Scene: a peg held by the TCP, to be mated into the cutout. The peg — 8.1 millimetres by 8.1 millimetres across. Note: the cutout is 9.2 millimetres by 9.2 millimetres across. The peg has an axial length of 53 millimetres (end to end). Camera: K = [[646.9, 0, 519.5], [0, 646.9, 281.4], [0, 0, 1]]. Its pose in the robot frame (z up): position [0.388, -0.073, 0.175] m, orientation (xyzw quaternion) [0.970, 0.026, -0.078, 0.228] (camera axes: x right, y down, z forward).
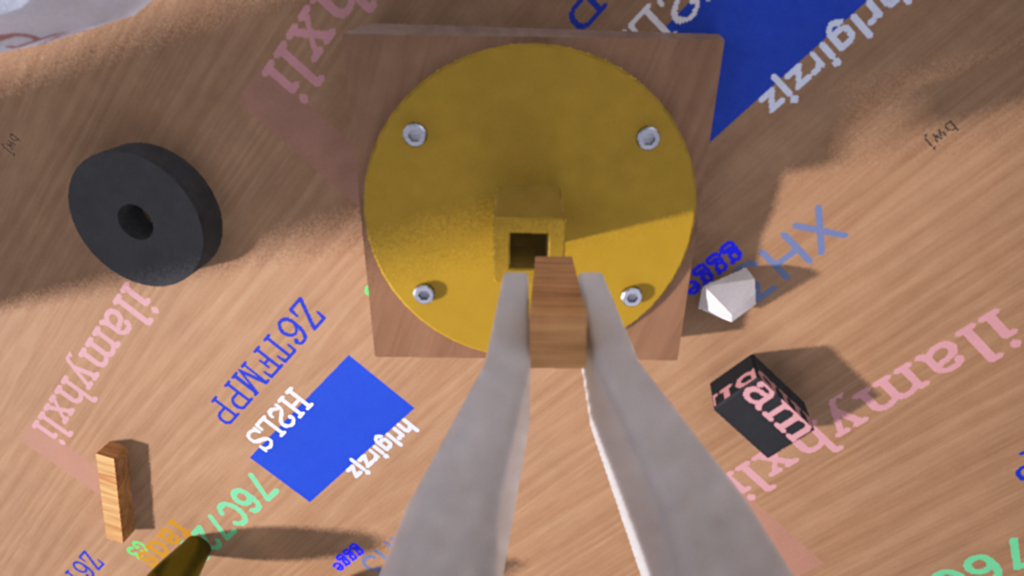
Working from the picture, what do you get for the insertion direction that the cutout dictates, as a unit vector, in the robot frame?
[-0.16, 0.00, -0.99]
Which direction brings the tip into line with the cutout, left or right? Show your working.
Tip at (553, 274), cutout at (529, 251)
Gap along the axis ≈ 12.2 mm
Pushed straight in, it lands at (551, 252)
Its miss has a component of 22.0 px right
Scale that way ≈ 4.17 px/mm
Offset = 22.0 / 4.17 = 5.3 mm
Final answer: Left
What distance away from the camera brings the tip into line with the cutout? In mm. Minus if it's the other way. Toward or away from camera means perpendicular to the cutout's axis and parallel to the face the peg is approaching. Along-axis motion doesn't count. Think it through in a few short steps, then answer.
Tip at (553, 274), cutout at (529, 251)
Gap along the axis ≈ 12.2 mm
Pushed straight in, it lands at (551, 252)
Its miss has a component of 2.2 px farther from the camera
Scale that way ≈ 3.81 px/mm
Offset = 2.2 / 3.81 = 0.6 mm
Final answer: -0.6
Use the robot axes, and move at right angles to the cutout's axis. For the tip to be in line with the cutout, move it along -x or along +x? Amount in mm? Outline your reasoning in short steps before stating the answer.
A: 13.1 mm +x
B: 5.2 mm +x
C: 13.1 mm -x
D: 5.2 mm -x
Move right ≈ -5.3 mm, along [0.98, 0.09, -0.16]
Move farther from the camera ≈ -0.6 mm, along [0.09, -1.00, -0.01]
x: -5.3 × 0.98 + -0.6 × 0.09 = -5.2 mm
Final answer: D
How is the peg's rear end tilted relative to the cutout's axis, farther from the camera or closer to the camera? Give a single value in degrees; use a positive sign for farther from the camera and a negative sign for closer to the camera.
-16
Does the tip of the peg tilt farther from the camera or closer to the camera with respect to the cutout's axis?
Farther
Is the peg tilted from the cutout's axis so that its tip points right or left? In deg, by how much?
1° right
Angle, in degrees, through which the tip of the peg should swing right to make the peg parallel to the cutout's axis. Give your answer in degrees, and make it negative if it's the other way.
-1
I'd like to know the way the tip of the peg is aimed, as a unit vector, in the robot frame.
[-0.12, -0.27, -0.96]
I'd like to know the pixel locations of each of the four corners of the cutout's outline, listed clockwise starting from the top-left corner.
(509, 233), (548, 234), (547, 269), (509, 268)
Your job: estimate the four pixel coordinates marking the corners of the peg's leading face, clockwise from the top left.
(535, 256), (571, 256), (571, 292), (535, 292)
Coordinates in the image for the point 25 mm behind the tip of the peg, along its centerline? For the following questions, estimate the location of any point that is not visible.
(555, 298)
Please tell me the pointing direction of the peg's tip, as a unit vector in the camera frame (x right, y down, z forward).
[0.04, -0.19, 0.98]
